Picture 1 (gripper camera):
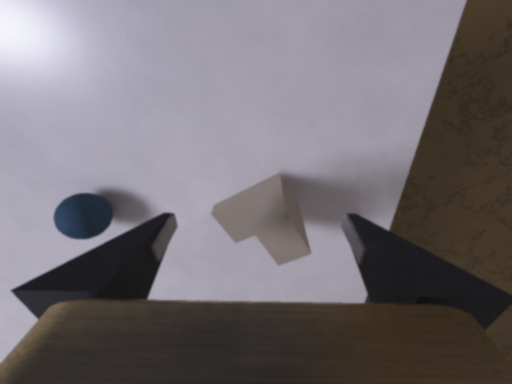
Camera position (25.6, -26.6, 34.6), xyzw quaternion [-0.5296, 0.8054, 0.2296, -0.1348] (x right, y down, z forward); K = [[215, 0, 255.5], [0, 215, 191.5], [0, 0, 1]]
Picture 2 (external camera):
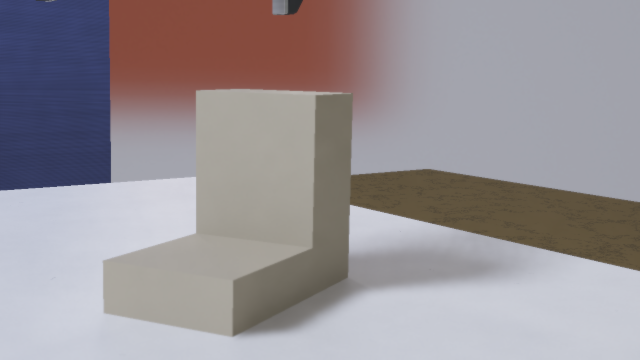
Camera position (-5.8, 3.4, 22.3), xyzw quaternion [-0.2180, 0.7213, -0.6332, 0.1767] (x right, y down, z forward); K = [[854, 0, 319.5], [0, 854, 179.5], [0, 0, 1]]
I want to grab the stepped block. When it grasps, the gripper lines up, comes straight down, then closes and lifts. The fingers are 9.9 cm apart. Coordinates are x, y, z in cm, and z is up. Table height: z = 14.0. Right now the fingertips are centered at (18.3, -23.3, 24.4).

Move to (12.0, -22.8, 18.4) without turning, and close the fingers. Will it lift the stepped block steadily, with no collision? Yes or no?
Yes
